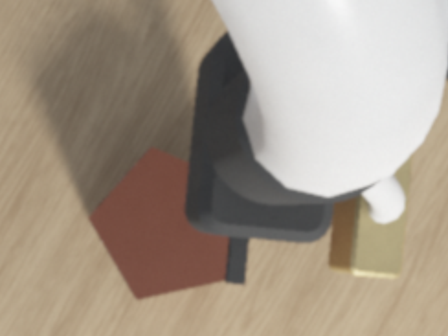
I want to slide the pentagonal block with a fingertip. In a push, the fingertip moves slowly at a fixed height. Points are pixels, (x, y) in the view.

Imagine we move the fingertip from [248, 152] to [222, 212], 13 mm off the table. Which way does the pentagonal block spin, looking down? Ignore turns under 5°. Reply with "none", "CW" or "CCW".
CW

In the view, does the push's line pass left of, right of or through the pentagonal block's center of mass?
Right of it

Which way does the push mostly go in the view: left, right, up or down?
down
